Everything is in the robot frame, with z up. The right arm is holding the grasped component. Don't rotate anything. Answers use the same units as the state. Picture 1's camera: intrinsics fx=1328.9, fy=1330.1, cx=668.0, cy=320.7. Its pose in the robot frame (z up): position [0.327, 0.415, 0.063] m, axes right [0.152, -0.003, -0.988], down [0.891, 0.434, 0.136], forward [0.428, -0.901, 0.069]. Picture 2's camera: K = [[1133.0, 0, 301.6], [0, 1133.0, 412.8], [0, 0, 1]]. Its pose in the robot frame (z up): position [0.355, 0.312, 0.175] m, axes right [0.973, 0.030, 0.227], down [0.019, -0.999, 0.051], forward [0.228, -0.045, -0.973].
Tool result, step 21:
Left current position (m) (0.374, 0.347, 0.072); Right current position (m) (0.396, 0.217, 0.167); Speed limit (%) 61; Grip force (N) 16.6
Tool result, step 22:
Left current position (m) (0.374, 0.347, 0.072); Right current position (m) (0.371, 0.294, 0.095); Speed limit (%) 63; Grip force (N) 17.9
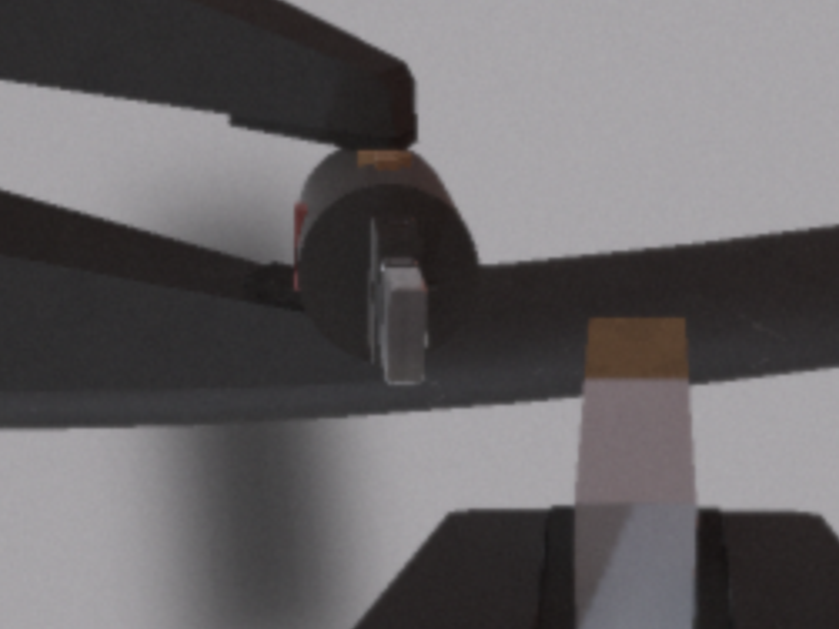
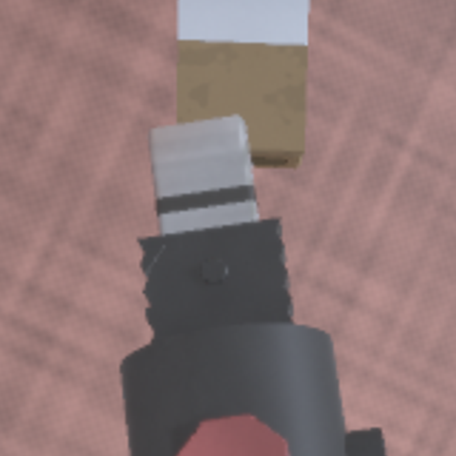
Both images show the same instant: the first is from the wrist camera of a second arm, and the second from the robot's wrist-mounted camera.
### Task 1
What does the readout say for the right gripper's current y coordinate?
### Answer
0.294
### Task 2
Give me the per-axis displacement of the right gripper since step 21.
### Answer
(-0.025, 0.077, -0.072)
